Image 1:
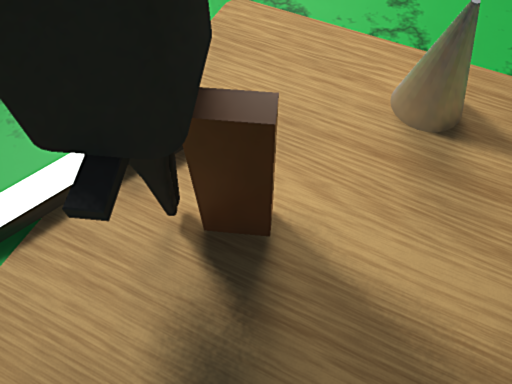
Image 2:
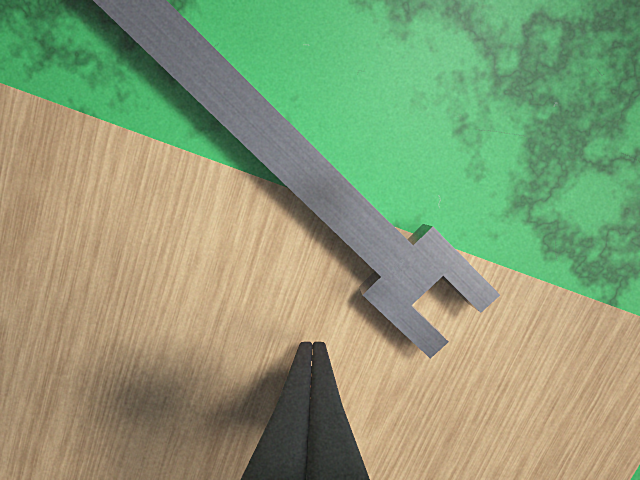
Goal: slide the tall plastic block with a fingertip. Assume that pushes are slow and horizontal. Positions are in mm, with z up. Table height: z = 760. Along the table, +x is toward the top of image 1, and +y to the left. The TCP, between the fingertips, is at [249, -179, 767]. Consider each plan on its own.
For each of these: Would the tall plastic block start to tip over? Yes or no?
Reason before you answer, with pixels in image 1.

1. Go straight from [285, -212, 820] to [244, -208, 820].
Center of mass: [234, 174]
Path: [234, 76] to [220, 150]
The push is 60 mm up, and the edge of the base is 8 mm past the center of mass.
Tipping takes table friction over about 0.1, and most tables have more.
Answer: Yes

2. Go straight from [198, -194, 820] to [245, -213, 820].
Center of mass: [234, 174]
Path: [173, 258] to [233, 149]
The push is 60 mm up, and the edge of the base is 8 mm past the center of mass.
Tipping takes table friction over about 0.1, and most tables have more.
Answer: Yes
